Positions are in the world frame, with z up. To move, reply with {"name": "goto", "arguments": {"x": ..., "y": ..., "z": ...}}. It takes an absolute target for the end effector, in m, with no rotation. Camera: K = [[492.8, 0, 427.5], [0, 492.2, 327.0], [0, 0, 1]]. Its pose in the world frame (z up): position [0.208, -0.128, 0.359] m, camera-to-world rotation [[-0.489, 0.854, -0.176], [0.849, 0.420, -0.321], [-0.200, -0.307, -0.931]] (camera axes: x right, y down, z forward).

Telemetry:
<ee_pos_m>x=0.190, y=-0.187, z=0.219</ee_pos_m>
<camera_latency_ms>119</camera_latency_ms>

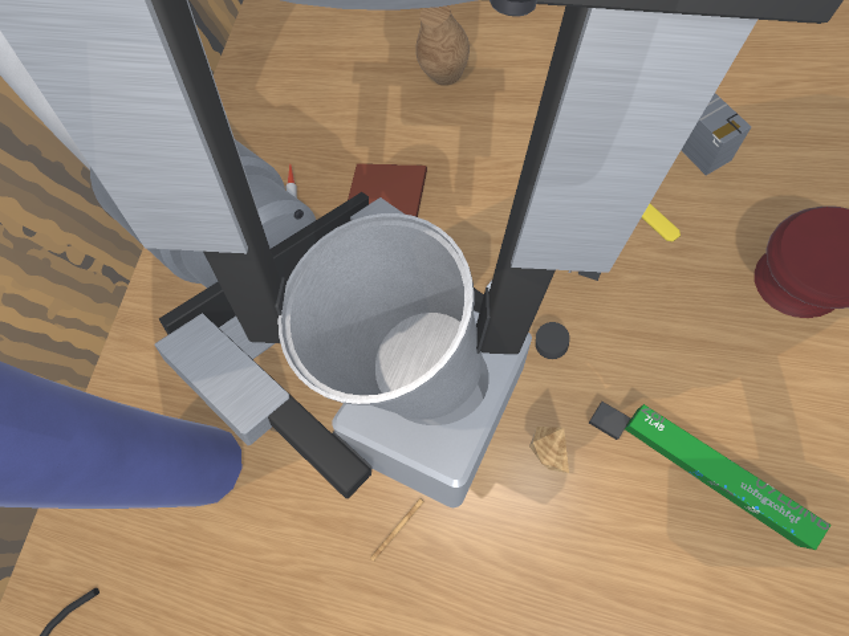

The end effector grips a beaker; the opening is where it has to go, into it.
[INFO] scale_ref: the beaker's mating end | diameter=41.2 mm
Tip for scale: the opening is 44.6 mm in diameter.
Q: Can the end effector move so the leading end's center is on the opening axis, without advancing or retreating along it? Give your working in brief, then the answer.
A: Now at x=0.190, y=-0.187, z=0.219
Move by x=-0.006, y=-0.001, z=-0.003
x: 0.190 - 0.006 = 0.184
y: -0.187 - 0.001 = -0.188
z: 0.219 - 0.003 = 0.216
Final answer: {"name": "goto", "arguments": {"x": 0.184, "y": -0.188, "z": 0.216}}
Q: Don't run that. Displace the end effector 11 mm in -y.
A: {"name": "goto", "arguments": {"x": 0.190, "y": -0.198, "z": 0.219}}
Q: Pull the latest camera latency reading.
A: 119 ms
